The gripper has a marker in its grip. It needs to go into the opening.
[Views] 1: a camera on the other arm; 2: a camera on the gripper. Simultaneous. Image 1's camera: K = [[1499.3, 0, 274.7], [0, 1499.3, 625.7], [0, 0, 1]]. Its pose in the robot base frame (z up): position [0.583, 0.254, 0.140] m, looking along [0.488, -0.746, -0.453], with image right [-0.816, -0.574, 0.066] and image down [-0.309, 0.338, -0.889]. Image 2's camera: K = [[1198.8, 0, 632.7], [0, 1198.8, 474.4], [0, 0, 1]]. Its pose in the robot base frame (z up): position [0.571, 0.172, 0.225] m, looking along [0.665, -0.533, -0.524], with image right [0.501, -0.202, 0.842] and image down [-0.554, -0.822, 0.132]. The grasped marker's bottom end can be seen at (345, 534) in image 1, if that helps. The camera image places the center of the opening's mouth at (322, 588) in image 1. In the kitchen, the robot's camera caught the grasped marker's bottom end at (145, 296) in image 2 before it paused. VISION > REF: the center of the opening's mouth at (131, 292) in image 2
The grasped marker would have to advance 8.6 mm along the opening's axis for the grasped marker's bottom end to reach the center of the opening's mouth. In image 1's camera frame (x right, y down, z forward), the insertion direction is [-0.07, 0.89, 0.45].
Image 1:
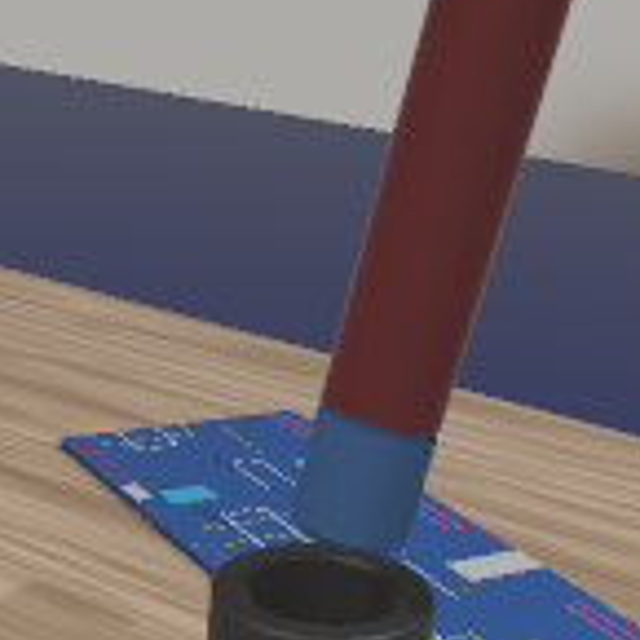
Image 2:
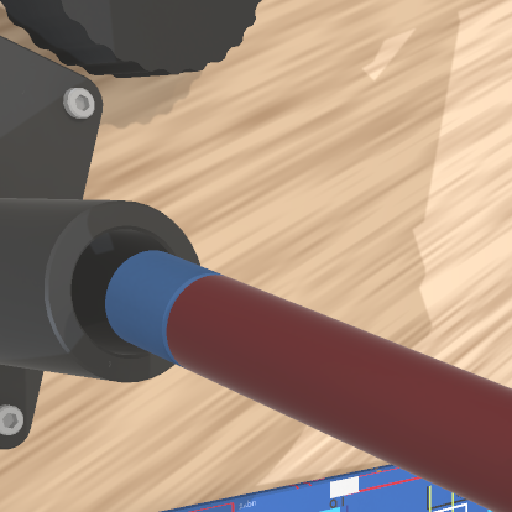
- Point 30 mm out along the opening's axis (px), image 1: (344, 346)
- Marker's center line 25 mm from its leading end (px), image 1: (406, 325)
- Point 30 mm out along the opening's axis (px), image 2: (266, 304)
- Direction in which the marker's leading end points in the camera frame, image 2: [-0.81, -0.33, 0.48]
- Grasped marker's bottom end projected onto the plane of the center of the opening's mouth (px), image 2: (109, 293)
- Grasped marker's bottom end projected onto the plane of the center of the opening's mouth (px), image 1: (339, 600)
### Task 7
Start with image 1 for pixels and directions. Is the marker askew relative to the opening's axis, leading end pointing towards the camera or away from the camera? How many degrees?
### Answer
Towards, 6 deg
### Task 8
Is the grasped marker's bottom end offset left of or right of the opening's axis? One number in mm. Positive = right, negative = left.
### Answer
2.1
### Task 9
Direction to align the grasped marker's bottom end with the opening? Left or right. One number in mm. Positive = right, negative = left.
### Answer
-2.1
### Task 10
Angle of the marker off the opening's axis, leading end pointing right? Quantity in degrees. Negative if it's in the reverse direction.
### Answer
-10
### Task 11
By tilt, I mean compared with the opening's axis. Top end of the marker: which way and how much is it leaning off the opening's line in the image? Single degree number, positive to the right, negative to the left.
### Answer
10°
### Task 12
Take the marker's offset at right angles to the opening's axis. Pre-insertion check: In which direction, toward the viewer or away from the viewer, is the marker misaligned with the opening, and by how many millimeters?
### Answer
Toward the viewer, 3.1 mm
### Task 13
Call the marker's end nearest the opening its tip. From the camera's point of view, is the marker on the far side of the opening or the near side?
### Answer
The near side
